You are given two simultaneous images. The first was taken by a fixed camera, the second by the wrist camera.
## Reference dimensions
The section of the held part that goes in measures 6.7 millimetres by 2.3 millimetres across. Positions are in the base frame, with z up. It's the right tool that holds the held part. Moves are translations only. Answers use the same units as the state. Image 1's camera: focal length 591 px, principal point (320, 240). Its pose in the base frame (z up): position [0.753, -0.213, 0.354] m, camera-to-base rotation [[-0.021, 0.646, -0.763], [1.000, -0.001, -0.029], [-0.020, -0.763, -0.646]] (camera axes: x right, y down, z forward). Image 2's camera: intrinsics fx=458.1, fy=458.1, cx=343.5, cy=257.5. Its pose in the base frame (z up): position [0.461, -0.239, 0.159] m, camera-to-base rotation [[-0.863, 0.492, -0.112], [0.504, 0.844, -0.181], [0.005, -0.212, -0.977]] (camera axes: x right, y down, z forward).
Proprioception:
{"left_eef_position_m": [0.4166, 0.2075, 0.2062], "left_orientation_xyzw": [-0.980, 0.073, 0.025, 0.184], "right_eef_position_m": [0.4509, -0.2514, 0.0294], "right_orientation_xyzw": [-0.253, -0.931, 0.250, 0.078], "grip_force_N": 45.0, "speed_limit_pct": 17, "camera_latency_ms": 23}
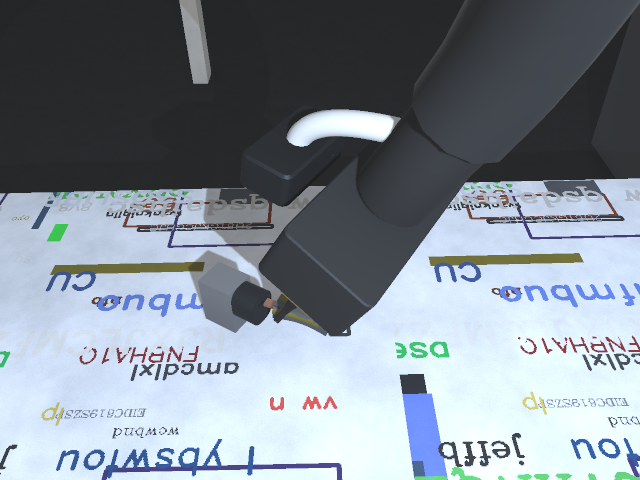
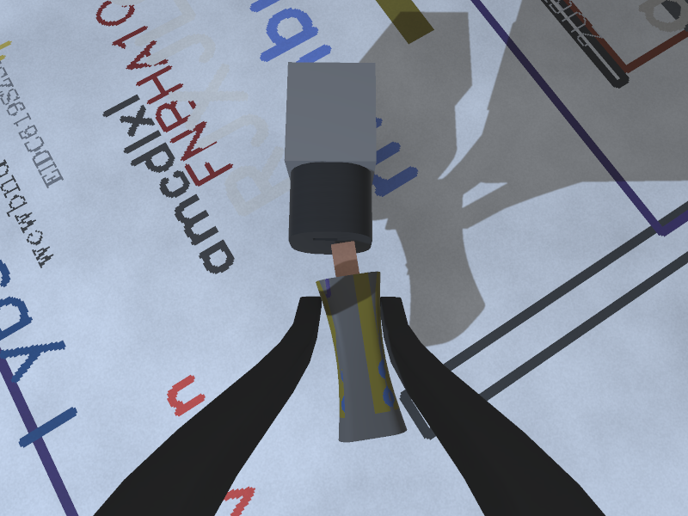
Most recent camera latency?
23 ms
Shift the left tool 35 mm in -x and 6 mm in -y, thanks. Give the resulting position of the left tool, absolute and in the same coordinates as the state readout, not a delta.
[0.3816, 0.2015, 0.2062]
